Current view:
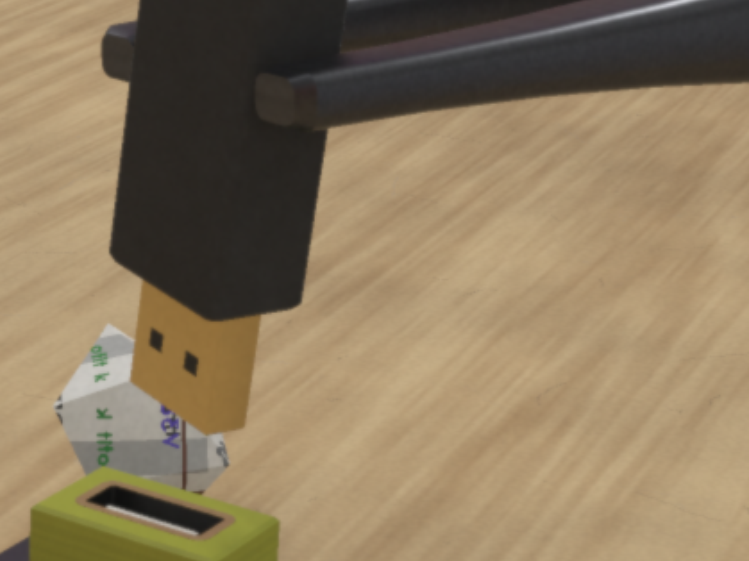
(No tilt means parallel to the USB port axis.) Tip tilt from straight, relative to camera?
3° away from the camera.
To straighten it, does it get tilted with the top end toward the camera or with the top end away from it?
Top away
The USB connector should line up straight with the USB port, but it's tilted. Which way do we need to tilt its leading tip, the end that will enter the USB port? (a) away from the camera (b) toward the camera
b
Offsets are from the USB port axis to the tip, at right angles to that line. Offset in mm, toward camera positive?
-1.6 mm
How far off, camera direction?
1.6 mm too far from the camera.
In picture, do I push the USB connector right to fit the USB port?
No
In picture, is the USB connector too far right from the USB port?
Yes
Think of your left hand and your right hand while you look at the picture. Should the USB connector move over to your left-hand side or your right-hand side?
It should move over to the left-hand side.
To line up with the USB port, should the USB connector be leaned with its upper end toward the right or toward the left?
Its upper end should be leaned toward the left.
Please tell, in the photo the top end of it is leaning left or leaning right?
right
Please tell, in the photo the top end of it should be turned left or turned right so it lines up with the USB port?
left
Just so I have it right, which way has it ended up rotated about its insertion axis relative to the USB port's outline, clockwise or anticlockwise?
Clockwise
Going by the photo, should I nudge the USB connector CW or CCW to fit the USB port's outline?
Nudge it 22° CCW.
